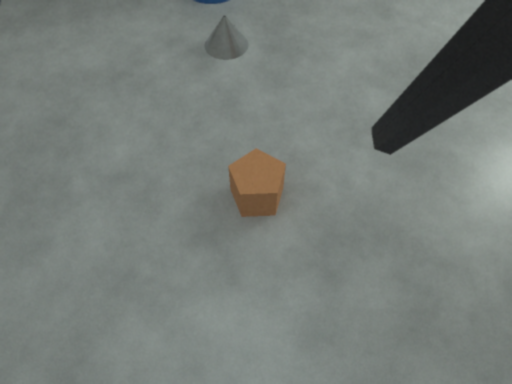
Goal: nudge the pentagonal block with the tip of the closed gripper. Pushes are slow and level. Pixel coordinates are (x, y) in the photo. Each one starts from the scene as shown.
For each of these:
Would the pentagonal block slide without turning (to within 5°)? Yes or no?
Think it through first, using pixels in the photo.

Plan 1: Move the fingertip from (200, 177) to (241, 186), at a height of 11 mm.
Center of mass: (257, 184)
The line of the push goes through the center of mass.
That leaves almost no lever to turn it.
Answer: Yes

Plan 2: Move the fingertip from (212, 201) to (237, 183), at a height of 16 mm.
Center of mass: (257, 184)
Looking along the push, its line passes 16 mm left of the center of mass.
Pushing on the left turns it clockwise.
Answer: No
